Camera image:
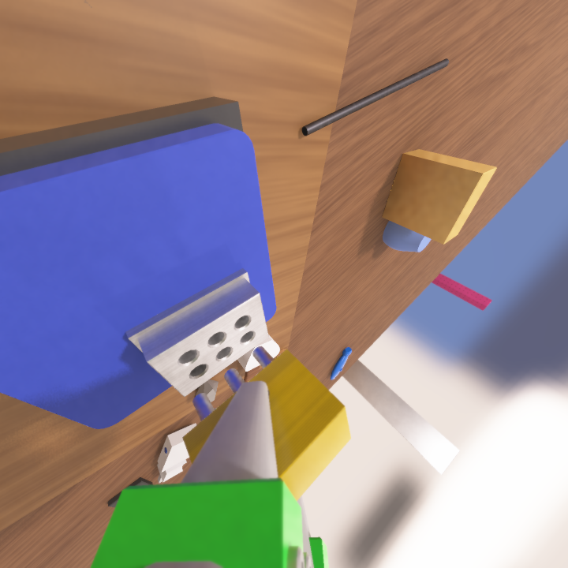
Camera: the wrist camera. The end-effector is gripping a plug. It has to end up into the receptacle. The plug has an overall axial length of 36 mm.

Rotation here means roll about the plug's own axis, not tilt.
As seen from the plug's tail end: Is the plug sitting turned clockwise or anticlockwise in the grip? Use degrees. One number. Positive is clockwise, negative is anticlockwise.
-5

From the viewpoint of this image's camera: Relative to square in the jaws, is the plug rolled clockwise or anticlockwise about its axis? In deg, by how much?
anticlockwise, 5°

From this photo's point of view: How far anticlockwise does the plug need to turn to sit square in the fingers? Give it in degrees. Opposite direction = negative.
-5
